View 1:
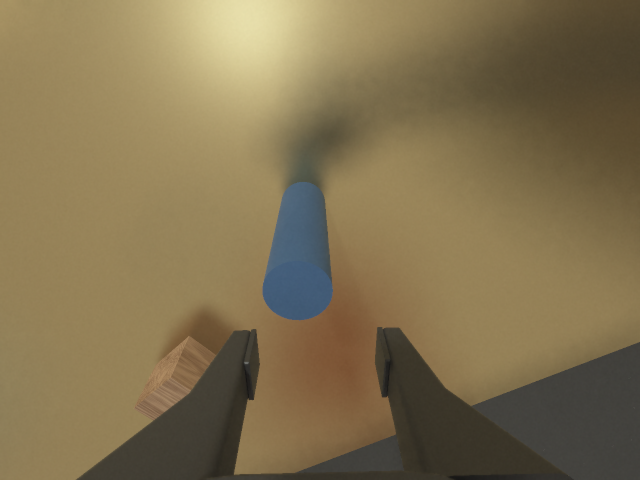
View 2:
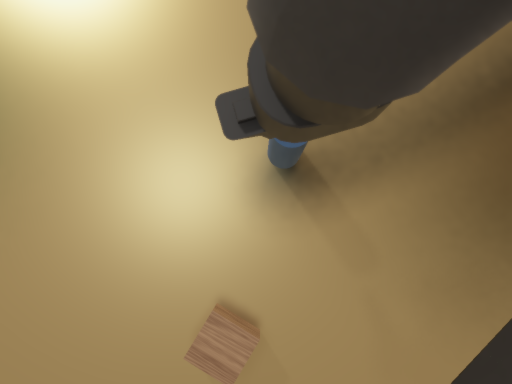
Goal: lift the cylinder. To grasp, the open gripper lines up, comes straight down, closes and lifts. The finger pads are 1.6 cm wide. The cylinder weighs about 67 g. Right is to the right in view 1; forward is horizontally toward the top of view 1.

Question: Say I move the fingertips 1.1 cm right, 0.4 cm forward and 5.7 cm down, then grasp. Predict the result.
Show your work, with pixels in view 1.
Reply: Open fingertips: [296, 259] and [381, 257]
Their height above the table: 8.3 cm
Way in: a finger hits the cylinder at [291, 303].
Answer: A finger hits the cylinder on the way in.
